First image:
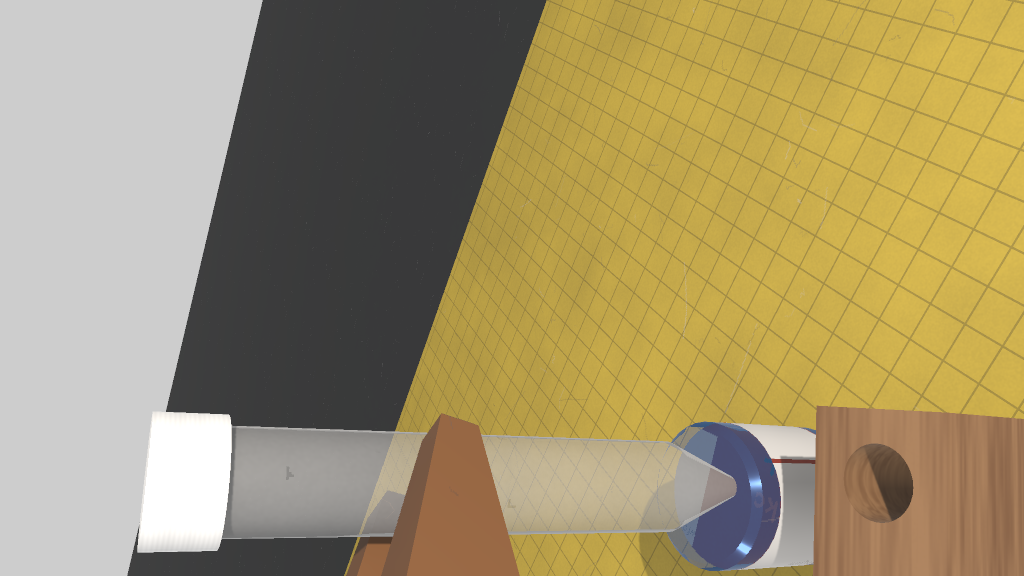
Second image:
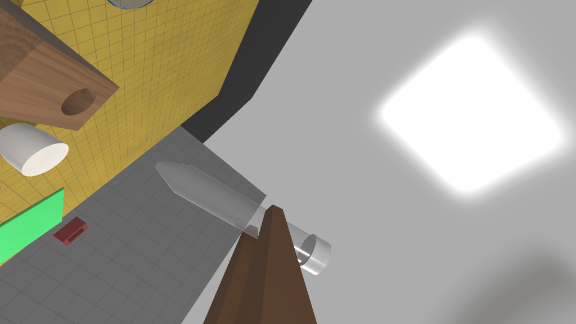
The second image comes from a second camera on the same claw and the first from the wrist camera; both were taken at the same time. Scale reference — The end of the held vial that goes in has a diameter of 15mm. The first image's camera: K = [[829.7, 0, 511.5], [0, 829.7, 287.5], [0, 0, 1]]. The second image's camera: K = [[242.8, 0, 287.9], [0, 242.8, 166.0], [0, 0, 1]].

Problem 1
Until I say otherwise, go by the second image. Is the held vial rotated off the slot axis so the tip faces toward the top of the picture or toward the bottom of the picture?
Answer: Down
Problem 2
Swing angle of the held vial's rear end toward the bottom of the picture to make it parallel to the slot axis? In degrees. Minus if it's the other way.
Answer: 8
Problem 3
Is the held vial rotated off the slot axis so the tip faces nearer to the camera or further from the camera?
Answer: Further
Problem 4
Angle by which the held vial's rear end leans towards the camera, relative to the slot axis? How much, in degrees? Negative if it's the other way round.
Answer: 2
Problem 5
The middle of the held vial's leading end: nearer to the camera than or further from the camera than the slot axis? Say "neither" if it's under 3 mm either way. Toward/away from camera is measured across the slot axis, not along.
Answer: neither
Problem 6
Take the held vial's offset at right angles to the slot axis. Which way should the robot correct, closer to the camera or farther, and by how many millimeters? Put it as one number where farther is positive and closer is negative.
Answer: +0.7 mm
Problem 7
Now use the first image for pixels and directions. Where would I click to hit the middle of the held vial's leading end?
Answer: (729, 486)
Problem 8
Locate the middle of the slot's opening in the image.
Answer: (877, 482)
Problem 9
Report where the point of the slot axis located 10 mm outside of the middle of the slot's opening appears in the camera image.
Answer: (845, 482)
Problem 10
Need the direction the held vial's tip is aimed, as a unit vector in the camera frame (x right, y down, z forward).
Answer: [0.91, 0.10, 0.40]
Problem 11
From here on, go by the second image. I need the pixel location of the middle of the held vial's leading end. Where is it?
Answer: (157, 164)
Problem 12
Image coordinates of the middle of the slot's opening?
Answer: (79, 102)
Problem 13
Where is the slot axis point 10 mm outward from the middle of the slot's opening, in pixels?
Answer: (99, 117)
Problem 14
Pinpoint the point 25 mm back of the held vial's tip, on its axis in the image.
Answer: (204, 191)
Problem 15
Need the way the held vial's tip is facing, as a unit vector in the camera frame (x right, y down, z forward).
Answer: [-0.83, -0.53, -0.16]
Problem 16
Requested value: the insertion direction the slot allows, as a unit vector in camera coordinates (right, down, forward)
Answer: [-0.75, -0.64, -0.16]
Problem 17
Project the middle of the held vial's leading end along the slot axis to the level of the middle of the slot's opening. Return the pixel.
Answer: (77, 102)
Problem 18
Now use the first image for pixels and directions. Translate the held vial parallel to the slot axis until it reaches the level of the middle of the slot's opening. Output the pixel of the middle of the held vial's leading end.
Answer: (879, 487)
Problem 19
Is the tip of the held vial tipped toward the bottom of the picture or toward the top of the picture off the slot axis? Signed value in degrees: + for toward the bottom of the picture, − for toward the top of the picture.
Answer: 0
